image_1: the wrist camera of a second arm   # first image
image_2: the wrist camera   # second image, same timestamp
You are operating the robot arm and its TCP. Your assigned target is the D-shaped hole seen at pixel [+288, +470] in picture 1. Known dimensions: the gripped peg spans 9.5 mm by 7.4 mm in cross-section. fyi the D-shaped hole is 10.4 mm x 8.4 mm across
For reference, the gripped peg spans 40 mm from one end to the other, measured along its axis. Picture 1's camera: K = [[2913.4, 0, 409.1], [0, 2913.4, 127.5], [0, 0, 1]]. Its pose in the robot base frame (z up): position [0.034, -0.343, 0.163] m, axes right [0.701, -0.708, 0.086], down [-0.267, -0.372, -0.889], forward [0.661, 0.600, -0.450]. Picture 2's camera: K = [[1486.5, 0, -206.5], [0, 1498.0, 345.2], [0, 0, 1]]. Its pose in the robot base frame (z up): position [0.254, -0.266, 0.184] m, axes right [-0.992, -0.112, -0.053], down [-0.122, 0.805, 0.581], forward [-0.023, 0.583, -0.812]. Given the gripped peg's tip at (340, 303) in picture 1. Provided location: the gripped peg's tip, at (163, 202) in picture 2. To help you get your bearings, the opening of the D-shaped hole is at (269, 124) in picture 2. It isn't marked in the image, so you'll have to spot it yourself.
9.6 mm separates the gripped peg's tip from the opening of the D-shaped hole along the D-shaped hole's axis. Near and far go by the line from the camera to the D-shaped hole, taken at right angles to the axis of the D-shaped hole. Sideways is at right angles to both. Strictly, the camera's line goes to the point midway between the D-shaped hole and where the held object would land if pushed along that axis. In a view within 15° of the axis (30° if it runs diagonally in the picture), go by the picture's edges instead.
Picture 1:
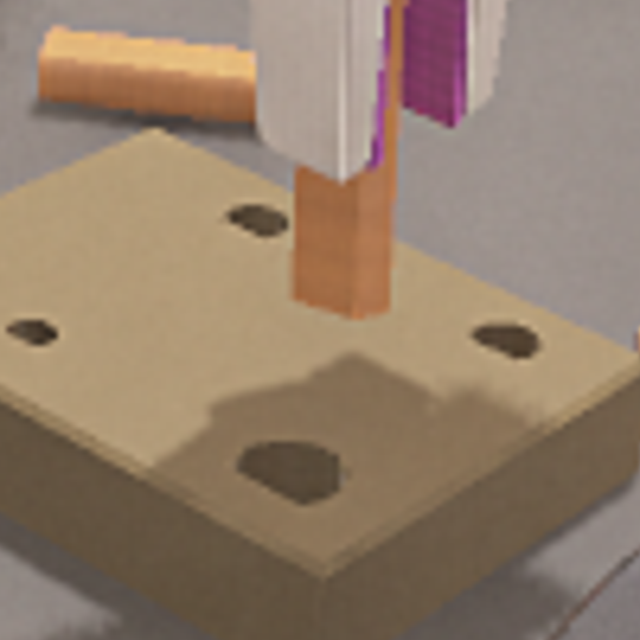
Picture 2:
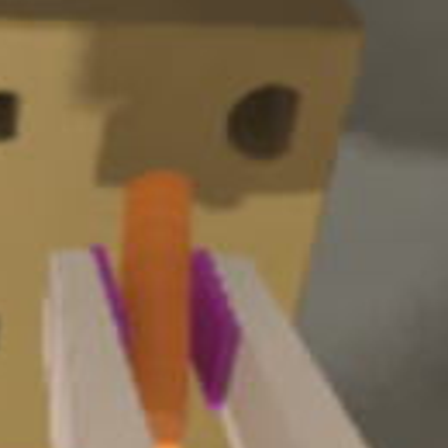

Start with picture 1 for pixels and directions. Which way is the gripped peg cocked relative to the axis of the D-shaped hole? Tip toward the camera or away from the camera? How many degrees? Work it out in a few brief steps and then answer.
If it were straight, the gripped peg would be seen about 60° from end-on
It's seen about 72° from end-on
Its rear end leans 72 - 60 = 12° away from the camera, so its tip points toward the camera
So: toward, 12°

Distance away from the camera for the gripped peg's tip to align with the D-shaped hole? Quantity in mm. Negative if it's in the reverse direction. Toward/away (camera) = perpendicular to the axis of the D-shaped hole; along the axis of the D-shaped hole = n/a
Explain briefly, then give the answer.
Picture 1: tip at (340, 303), D-shaped hole at (288, 470)
Picture 2: tip at (163, 202), D-shaped hole at (269, 124)
Let g be the gap along the axis, d the offset away from picture 1's camera, and s the offset to the right in picture 1
s ≈ 3.5 mm
In picture 1 it looks 16.0 mm out along the axis: 0.83 g + 0.55 d = 16.0
In picture 2 it looks -14.8 mm across the axis (right is positive): -0.99 d - 0.12 s = -14.8
Solving: g = 9.7 mm, d = 14.5 mm
So: -14.5

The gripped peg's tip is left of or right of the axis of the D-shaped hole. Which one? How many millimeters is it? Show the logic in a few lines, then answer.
Tip at (340, 303), D-shaped hole at (288, 470)
Gap along the axis ≈ 9.6 mm
Pushed straight in, it lands at (332, 389)
Its miss has a component of 37.6 px right
Scale that way ≈ 10.64 px/mm
Offset = 37.6 / 10.64 = 3.5 mm
So: right, 3.5 mm

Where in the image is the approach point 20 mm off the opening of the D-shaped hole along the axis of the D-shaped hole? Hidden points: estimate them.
(303, 282)

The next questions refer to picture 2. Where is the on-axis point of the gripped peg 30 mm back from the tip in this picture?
(157, 376)

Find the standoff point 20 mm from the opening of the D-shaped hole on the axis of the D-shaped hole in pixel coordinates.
(305, 205)

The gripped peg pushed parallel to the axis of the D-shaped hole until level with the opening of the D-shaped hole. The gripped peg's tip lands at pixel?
(152, 164)
